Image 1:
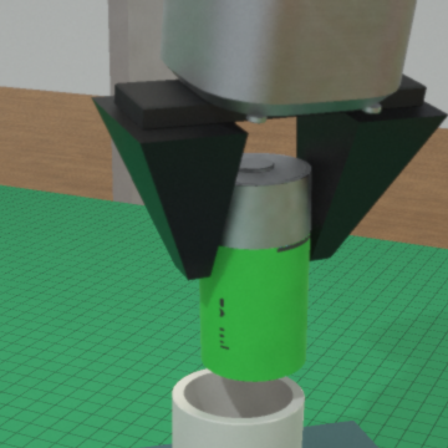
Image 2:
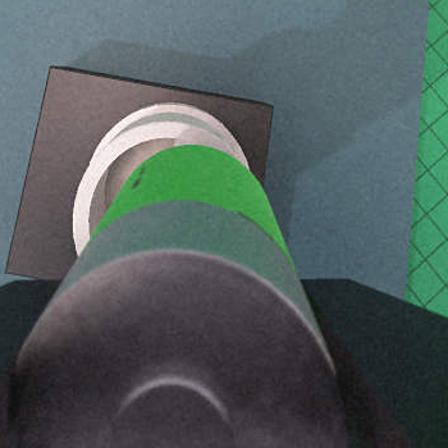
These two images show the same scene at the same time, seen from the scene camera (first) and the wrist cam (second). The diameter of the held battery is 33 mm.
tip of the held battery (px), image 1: [253, 357]
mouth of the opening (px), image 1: [238, 392]
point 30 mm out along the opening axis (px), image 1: [240, 304]
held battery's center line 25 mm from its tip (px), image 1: [253, 284]
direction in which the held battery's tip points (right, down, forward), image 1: [0.02, 0.89, 0.46]
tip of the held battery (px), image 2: [192, 228]
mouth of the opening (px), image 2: [166, 219]
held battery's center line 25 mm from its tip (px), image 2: [187, 279]
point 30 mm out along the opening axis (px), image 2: [162, 266]
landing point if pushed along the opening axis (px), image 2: [191, 214]
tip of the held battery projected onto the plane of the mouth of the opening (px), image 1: [252, 388]

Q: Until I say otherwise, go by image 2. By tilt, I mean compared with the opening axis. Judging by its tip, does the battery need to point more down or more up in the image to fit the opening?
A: down

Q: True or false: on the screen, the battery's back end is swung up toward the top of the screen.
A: False

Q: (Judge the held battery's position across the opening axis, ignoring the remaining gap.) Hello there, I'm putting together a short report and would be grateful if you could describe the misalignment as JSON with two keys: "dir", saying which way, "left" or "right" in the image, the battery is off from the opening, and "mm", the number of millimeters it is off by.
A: {"dir": "right", "mm": 5.5}

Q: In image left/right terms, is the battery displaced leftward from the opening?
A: No

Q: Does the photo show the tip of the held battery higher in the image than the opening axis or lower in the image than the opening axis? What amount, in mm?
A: 0.9 mm higher

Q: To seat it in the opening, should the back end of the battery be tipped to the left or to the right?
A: right

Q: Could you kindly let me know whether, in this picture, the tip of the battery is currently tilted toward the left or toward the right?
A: The tip is tilted toward the right.

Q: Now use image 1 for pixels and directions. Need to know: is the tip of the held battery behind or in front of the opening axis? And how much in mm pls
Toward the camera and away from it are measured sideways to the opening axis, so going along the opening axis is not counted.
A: 3.4 mm behind

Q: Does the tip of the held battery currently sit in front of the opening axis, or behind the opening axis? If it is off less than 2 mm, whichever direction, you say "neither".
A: behind
